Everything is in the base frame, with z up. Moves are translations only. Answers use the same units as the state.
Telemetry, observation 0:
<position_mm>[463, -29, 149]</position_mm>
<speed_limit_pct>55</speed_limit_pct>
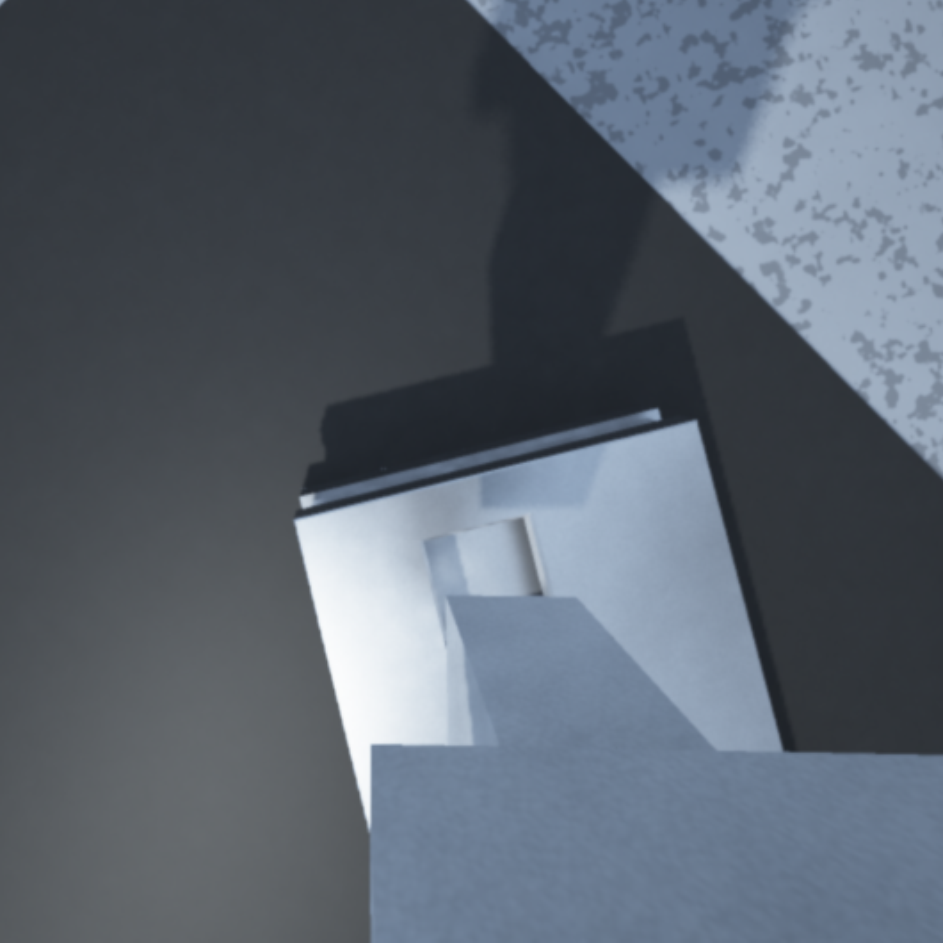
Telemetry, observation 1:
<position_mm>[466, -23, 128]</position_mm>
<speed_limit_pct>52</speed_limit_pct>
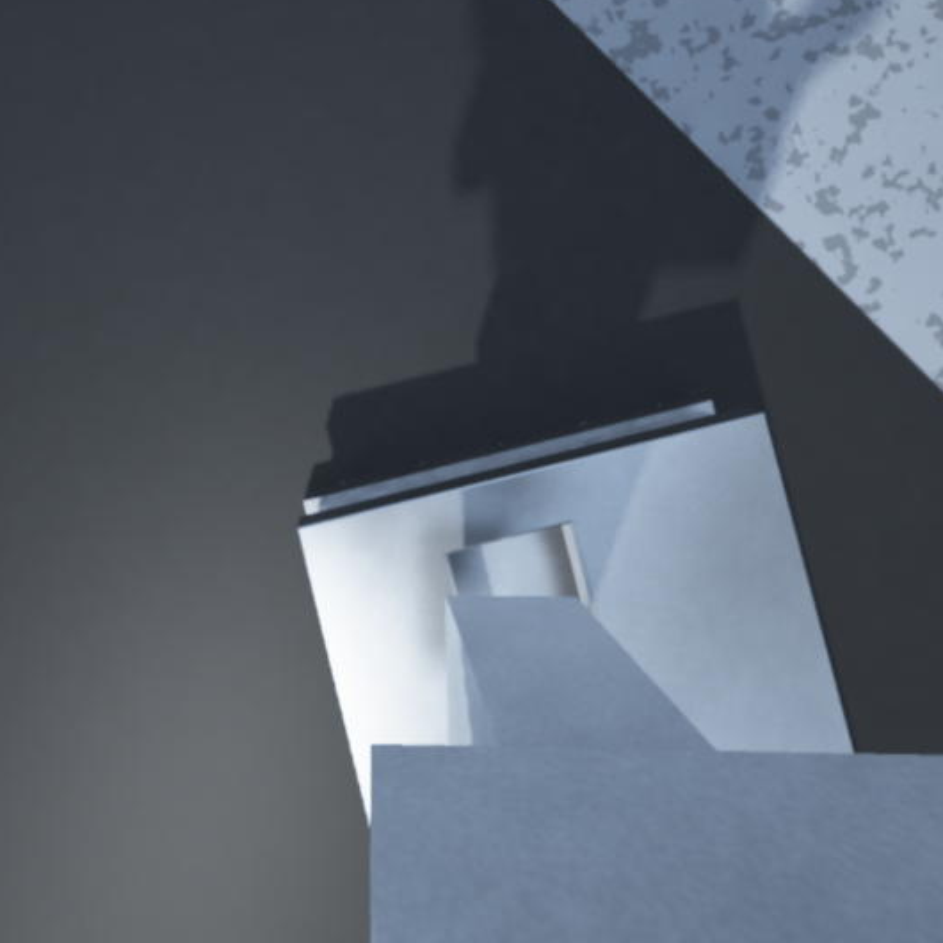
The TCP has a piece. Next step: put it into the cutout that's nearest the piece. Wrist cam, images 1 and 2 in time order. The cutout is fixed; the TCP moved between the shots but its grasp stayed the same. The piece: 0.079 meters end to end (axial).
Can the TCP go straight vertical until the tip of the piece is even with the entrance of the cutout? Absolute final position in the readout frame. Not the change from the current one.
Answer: [466, -23, 106]
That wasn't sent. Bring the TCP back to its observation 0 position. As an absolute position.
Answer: [463, -29, 149]
